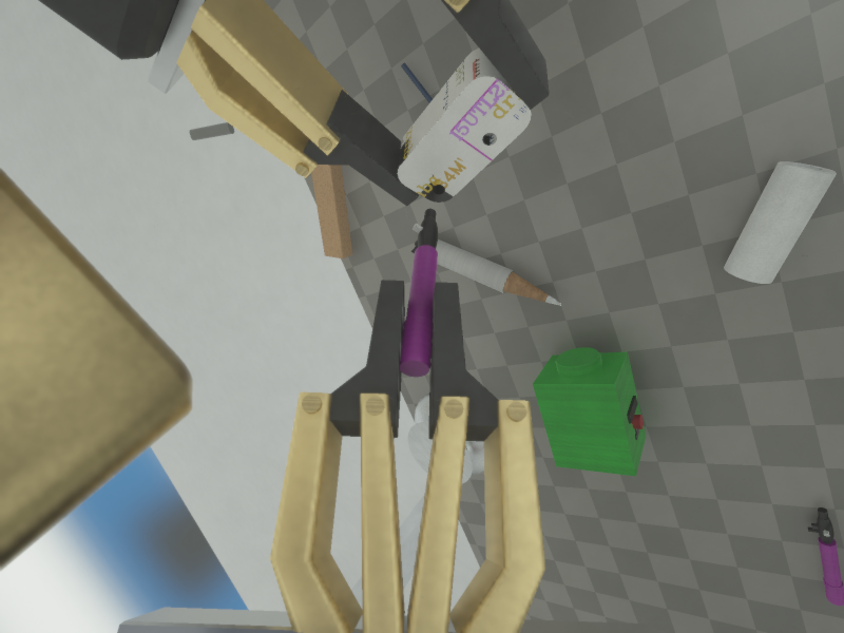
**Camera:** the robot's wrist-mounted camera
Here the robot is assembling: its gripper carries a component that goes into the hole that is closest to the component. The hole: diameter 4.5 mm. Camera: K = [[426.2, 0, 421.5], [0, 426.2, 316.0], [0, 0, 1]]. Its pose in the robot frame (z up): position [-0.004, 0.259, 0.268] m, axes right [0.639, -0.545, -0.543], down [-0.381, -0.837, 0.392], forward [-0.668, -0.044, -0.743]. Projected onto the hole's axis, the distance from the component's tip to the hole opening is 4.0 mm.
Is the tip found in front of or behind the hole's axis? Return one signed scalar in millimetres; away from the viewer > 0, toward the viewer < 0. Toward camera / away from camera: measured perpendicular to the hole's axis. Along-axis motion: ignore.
7.7
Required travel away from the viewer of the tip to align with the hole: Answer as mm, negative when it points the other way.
-7.7
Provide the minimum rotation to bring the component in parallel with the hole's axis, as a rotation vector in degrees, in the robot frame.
[6, -4, -3]
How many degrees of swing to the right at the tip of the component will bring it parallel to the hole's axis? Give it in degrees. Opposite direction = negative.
-1
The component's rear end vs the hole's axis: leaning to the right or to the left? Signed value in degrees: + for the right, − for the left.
-1
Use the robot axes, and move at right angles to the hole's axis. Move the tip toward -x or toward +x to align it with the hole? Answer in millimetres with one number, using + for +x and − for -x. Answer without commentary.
7.7
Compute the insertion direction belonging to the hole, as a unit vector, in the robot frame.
[0.00, 0.66, -0.75]
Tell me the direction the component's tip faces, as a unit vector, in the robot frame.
[-0.09, 0.57, -0.82]
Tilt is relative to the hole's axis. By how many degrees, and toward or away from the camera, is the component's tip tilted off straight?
8 degrees, away from the camera.
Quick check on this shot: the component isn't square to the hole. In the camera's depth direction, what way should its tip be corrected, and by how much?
Toward the camera, 8°
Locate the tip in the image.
(430, 213)
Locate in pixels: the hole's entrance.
(438, 189)
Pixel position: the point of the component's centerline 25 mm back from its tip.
(425, 258)
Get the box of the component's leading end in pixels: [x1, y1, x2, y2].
[424, 208, 436, 217]
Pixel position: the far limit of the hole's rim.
(438, 194)
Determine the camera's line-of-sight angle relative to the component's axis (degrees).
36
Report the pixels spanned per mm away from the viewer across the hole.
2.2
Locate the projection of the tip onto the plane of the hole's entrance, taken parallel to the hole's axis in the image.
(430, 205)
